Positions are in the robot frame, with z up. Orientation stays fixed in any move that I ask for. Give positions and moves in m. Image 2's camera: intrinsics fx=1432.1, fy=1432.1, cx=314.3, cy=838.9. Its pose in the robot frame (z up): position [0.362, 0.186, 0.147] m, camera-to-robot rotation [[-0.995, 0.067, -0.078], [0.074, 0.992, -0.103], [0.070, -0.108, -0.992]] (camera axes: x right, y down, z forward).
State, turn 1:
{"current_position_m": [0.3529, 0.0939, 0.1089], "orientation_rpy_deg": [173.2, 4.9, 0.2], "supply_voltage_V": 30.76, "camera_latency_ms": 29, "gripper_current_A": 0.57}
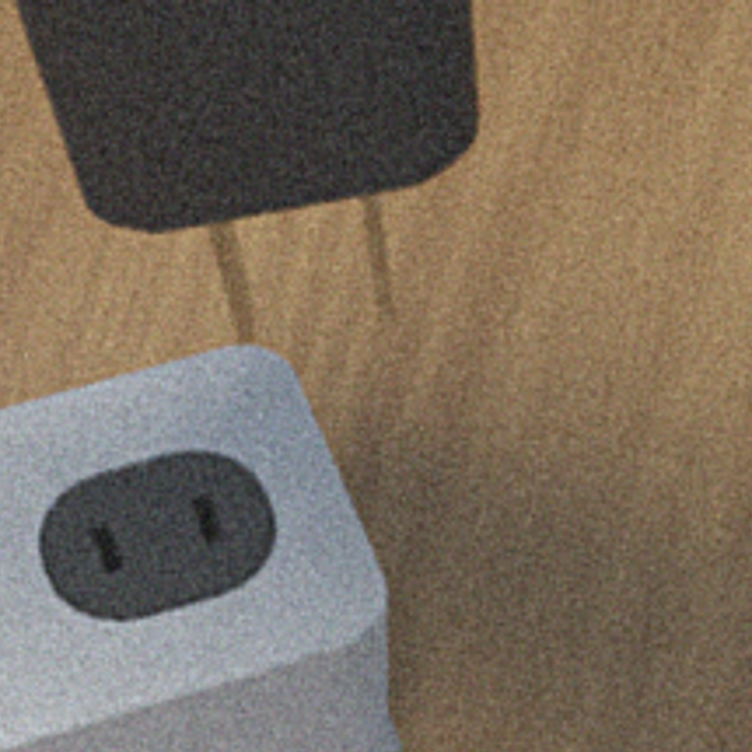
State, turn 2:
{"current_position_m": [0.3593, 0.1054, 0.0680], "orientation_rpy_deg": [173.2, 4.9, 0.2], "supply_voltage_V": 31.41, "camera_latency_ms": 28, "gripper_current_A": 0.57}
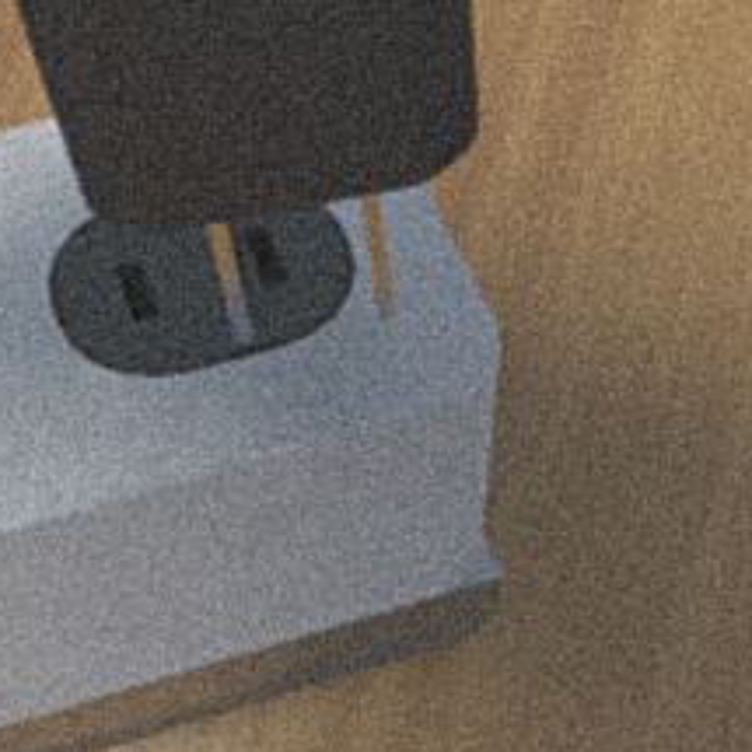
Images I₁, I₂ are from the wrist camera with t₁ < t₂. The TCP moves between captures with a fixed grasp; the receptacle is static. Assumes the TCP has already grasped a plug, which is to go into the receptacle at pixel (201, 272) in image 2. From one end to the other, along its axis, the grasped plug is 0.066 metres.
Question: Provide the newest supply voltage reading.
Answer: 31.41 V
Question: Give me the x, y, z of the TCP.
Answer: [0.3593, 0.1054, 0.0680]
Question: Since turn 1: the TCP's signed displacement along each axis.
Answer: [0.0064, 0.0115, -0.0409]
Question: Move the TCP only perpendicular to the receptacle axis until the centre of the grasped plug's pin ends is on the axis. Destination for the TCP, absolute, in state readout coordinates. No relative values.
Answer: [0.3694, 0.0975, 0.0643]
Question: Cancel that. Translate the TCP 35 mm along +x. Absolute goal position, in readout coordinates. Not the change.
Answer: [0.3943, 0.1054, 0.0680]
